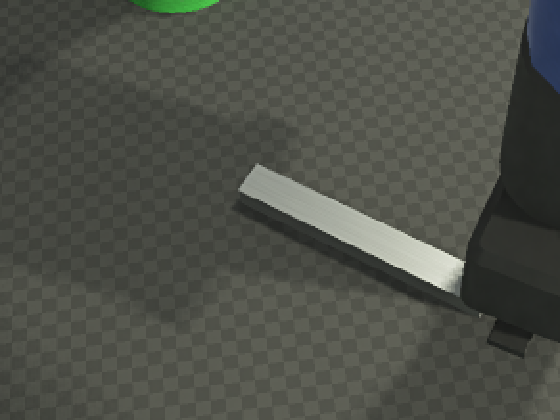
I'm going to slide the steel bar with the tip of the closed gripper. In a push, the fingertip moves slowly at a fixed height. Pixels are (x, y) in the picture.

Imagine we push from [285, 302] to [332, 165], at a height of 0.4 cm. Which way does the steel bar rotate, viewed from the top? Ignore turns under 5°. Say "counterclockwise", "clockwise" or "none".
clockwise

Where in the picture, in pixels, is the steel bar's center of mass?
[365, 238]
